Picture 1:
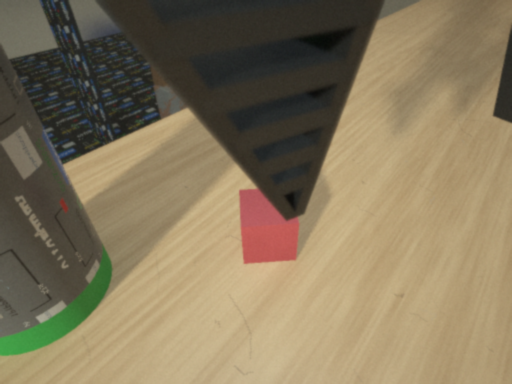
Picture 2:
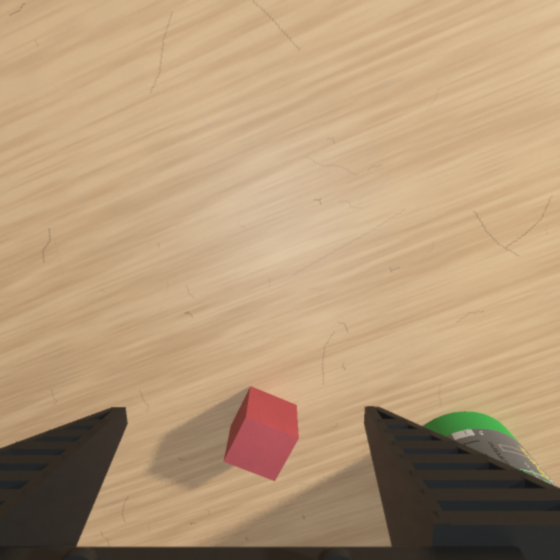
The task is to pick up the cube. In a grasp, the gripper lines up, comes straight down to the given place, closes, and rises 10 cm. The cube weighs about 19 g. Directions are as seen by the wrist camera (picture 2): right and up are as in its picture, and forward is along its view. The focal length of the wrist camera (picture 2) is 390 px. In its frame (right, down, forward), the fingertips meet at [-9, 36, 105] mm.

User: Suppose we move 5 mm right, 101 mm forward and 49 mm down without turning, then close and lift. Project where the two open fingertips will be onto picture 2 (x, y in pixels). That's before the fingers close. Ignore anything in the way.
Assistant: [211, 442] and [332, 442]

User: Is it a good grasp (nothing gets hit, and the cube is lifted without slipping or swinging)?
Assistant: Yes

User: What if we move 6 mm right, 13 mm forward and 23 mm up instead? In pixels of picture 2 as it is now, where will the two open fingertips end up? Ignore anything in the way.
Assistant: [162, 324] and [374, 324]

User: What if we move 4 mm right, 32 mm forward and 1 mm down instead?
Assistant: [173, 385] and [355, 384]

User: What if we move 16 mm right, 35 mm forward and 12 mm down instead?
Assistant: [208, 414] and [386, 413]

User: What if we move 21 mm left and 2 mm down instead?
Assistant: [49, 424] and [286, 424]
